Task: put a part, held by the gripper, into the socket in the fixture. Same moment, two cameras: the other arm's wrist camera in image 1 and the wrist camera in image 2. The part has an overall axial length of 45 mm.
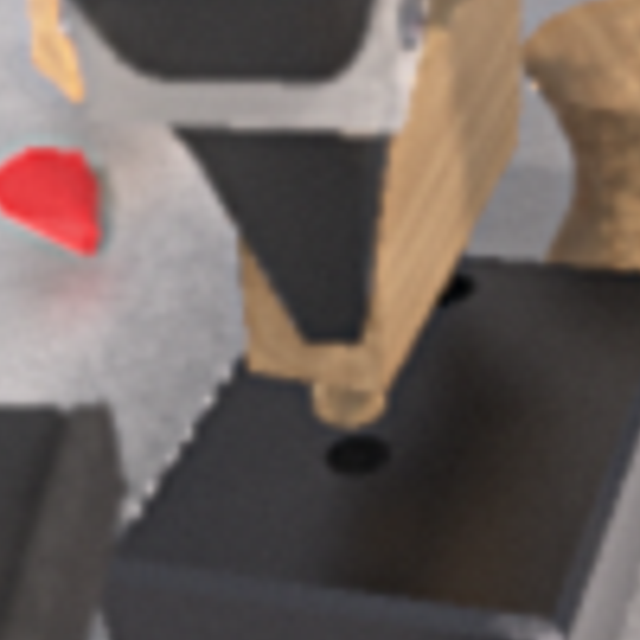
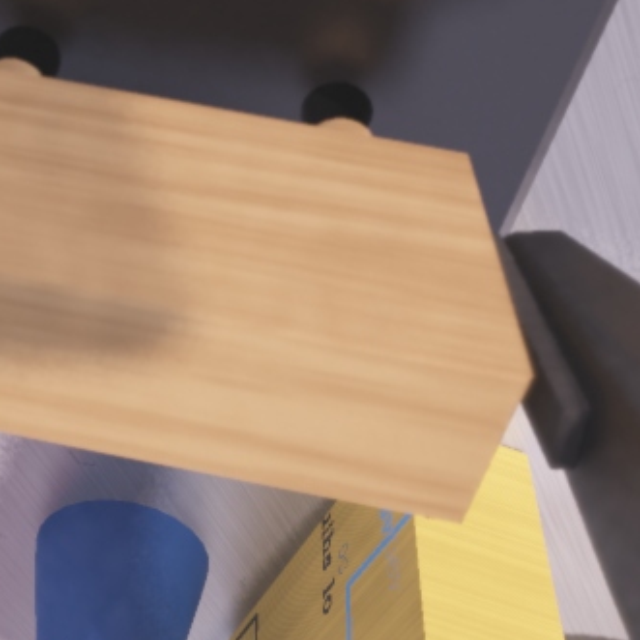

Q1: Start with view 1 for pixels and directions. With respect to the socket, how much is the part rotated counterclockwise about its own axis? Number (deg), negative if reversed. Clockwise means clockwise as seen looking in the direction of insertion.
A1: 0
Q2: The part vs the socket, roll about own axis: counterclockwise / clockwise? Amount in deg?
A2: 0°
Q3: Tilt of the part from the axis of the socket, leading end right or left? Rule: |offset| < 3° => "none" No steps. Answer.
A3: left
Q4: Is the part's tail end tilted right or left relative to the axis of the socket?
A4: right
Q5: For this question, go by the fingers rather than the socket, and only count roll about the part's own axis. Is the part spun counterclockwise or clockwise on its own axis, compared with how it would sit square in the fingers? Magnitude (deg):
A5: clockwise, 11°
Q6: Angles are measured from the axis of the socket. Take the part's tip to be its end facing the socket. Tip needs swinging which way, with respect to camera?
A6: Toward the camera.
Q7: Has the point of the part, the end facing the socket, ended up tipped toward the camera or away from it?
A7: Away from it
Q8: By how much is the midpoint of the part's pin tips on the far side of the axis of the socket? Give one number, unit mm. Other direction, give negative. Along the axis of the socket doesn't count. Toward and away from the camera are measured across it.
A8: -0.1
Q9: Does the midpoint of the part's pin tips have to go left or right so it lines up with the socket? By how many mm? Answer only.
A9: 0.0 mm
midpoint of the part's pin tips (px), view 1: (397, 321)
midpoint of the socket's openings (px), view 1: (404, 367)
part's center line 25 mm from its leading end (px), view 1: (392, 154)
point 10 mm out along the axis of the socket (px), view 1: (395, 304)
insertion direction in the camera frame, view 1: [0.09, 0.81, 0.57]
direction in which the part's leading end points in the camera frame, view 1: [0.00, 0.80, 0.60]
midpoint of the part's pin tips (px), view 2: (174, 118)
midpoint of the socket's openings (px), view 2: (180, 84)
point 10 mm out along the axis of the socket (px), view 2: (171, 131)
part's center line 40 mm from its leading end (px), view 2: (134, 347)
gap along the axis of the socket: 7.3 mm
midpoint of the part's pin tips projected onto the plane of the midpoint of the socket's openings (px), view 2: (180, 84)
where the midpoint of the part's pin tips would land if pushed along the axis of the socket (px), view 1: (404, 367)
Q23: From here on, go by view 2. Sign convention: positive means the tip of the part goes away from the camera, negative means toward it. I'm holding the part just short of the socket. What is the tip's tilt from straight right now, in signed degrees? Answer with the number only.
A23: 5
